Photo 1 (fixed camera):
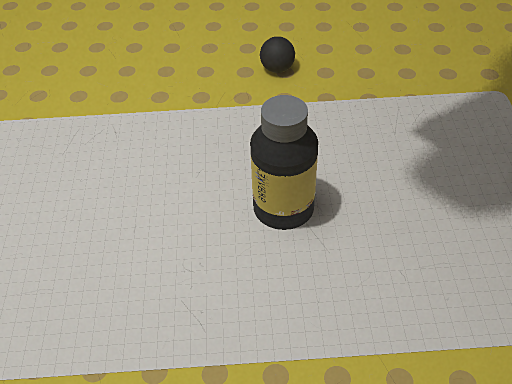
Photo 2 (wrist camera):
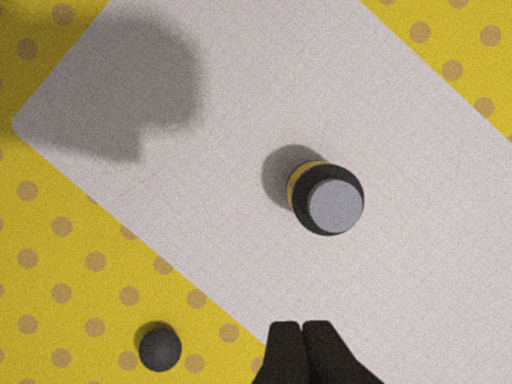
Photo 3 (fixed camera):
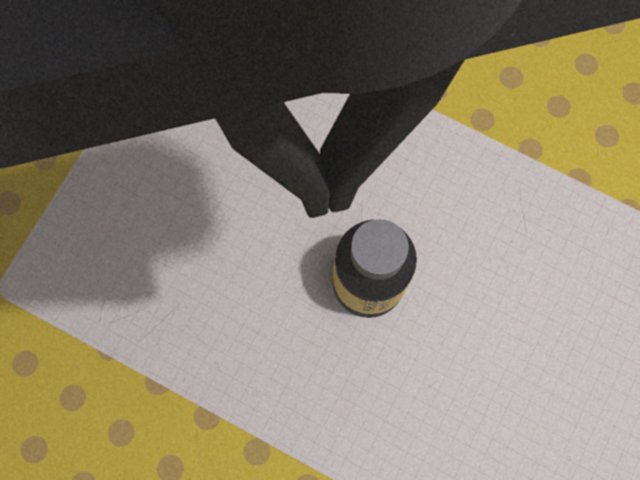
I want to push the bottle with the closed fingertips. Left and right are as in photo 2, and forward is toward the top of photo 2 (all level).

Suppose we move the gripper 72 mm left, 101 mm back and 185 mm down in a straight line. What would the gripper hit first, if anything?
Nothing
